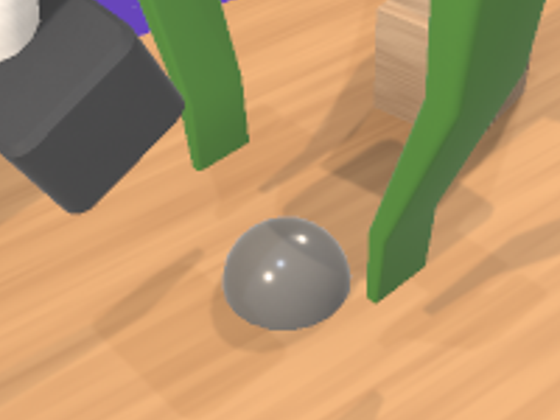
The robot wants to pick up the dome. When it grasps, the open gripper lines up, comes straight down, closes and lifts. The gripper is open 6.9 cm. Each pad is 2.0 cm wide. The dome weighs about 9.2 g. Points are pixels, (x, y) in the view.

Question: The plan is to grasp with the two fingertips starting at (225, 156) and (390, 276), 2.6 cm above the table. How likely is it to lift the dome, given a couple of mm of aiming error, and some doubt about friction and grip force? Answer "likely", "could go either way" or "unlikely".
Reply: unlikely
